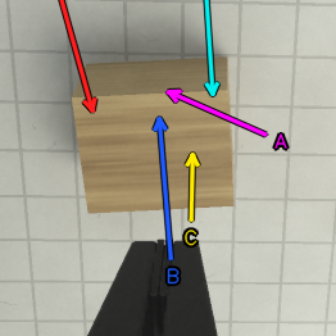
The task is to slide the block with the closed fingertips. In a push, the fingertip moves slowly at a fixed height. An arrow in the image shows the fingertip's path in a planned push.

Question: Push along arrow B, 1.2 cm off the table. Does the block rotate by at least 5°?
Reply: No.
